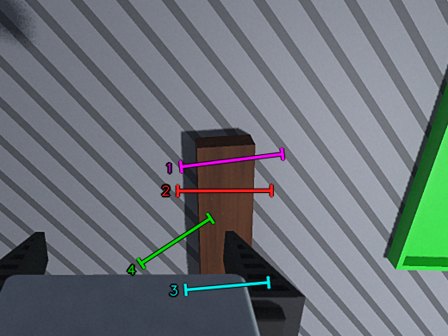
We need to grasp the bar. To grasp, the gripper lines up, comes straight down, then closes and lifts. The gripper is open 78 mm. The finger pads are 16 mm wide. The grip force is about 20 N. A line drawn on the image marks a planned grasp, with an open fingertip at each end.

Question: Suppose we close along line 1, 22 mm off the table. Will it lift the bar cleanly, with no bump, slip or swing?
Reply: No
